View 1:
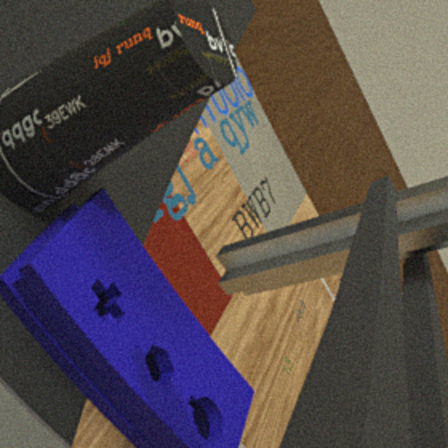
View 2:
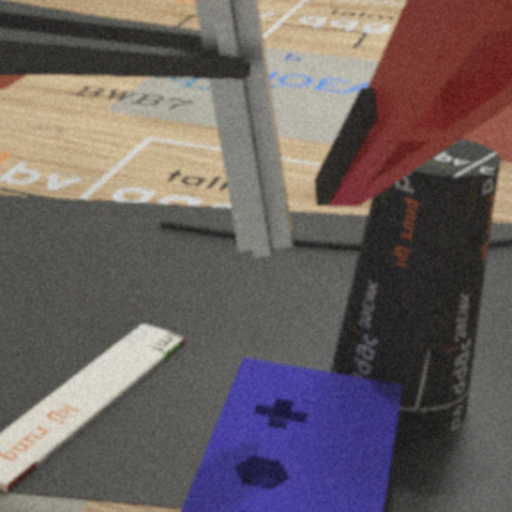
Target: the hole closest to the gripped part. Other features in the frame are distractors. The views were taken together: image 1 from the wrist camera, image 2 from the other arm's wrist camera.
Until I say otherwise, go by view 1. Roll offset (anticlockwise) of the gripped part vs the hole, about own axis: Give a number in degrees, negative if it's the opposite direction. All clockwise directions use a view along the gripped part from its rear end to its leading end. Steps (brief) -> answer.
Across its leading end, its midline runs from (218,251) to (249,290)
Matched to the hole, that would run from (219,250) to (248,291)
So it's rolled about 2° anticlockwise
Answer: 2
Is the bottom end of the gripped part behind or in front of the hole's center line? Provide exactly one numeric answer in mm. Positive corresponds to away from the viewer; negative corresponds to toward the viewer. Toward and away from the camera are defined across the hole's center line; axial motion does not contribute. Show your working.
View 1: leading end at (234,271), hole at (108,301)
View 2: leading end at (266,246), hole at (280,413)
Let g be the gap along the axis, d the offset away from view 1's camera, and s the offset downward in view 1
s ≈ 5.6 mm
In view 1 it looks 35.2 mm out along the axis: 0.73 g + 0.69 d - 0.01 s = 35.2
In view 2 it looks 45.1 mm out along the axis: 0.82 g - 0.29 d - 0.49 s = 45.1
Solving: g = 55.6 mm, d = -7.7 mm
Answer: -7.7
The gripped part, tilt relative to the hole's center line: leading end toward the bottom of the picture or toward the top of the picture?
up
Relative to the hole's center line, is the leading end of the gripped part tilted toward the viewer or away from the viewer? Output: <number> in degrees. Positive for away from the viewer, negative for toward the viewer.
14
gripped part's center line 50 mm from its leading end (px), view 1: (391,228)
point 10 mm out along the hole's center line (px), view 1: (128,293)
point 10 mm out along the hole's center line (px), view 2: (284,385)
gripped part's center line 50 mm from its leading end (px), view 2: (236,65)
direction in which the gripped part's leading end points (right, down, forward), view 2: [0.22, 0.88, 0.41]
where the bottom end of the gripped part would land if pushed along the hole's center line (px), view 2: (249,411)
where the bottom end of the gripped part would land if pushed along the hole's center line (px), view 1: (100,322)
